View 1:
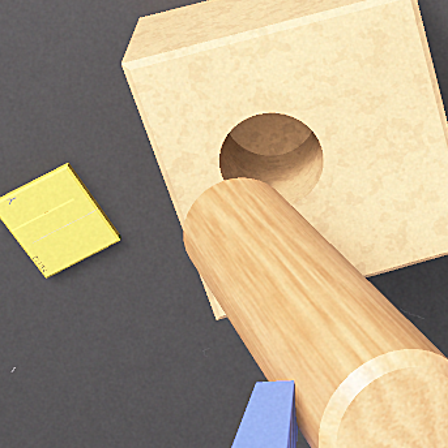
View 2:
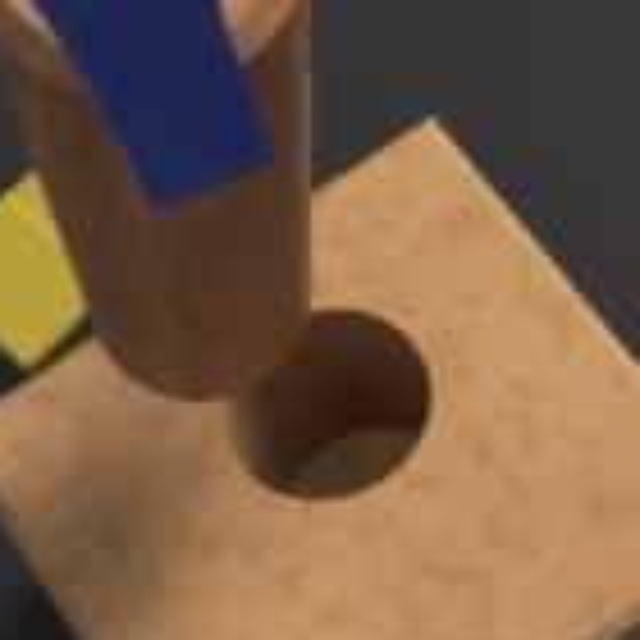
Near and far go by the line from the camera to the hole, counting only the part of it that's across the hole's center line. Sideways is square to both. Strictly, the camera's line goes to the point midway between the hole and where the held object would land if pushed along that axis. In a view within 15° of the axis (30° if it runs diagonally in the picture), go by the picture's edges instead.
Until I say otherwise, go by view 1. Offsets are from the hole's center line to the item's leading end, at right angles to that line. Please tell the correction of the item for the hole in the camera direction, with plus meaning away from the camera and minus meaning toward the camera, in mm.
-8.9 mm

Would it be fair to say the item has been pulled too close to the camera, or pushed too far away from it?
pushed

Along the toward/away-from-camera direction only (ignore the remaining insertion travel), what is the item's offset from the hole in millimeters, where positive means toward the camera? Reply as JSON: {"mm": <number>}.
{"mm": -8.9}

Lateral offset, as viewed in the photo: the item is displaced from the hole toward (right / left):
Left

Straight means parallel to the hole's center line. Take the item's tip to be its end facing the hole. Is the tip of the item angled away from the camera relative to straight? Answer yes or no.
yes

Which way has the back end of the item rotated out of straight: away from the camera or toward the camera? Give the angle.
Toward the camera, 6.6°

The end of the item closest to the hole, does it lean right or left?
It leans left.

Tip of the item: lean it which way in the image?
Right

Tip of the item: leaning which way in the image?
Left
